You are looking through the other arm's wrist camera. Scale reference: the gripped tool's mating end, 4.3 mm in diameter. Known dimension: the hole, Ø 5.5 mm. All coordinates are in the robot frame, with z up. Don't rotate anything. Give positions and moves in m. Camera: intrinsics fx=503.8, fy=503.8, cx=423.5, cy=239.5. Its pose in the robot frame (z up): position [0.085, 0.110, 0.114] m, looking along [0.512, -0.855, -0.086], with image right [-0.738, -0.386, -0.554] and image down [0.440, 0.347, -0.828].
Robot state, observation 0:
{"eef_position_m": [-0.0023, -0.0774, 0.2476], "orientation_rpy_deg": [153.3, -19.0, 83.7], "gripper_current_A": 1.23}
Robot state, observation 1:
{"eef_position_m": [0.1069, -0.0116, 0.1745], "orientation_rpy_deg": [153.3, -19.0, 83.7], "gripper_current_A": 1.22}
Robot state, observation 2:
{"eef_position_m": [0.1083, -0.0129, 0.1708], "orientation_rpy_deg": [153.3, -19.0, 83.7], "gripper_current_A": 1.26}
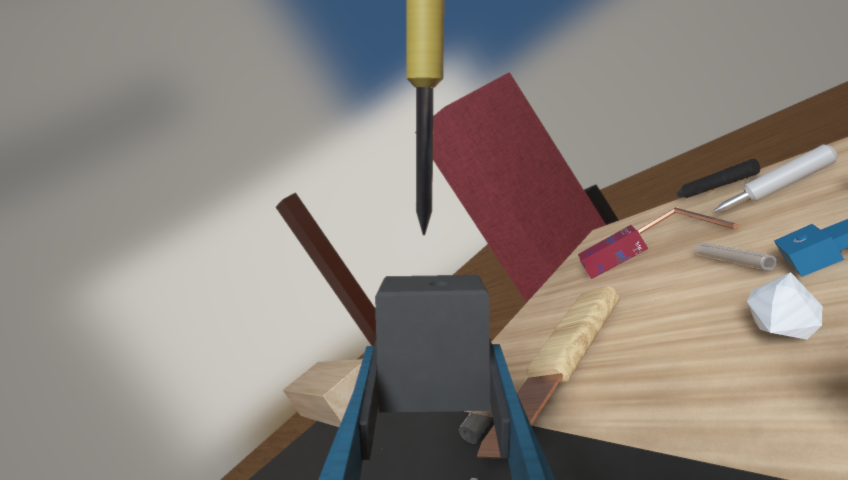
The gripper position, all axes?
[0.1083, -0.0129, 0.1708]
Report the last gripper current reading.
1.26 A
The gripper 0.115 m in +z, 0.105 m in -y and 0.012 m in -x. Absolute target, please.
[0.0963, -0.1179, 0.2858]
